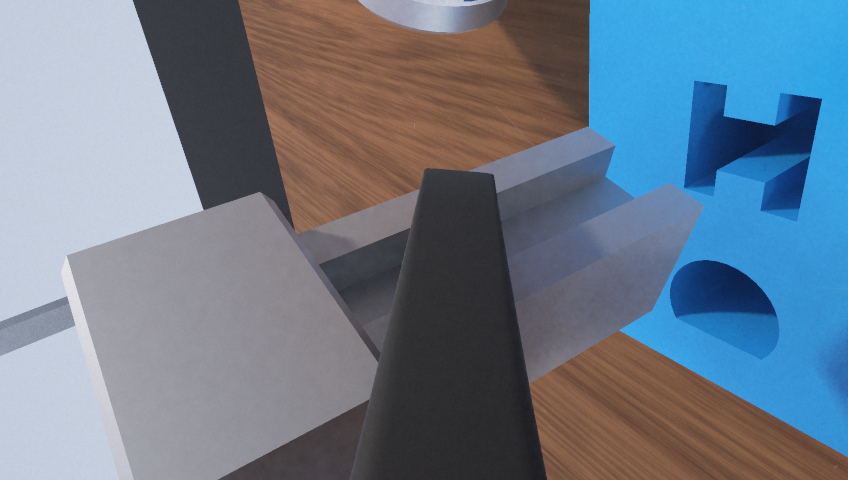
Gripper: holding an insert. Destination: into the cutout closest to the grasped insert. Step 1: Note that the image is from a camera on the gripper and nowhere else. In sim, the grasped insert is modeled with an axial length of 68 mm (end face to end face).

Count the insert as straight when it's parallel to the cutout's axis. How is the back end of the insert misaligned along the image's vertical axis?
Tilted up
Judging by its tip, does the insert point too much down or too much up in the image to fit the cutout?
down
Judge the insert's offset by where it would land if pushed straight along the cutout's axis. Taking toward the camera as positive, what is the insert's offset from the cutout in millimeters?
0.8 mm
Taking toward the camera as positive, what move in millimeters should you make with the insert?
-0.8 mm
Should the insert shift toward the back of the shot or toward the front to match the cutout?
Toward the back
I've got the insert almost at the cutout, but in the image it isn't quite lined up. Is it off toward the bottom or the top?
bottom
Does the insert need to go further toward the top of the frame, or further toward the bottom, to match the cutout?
Further toward the top
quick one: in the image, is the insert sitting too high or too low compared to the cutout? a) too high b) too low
b
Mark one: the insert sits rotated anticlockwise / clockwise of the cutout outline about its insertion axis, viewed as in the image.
clockwise
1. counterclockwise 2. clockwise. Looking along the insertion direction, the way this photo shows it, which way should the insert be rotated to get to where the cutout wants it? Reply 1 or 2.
1
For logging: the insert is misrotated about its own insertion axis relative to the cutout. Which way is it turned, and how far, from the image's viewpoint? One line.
clockwise 17.8 degrees
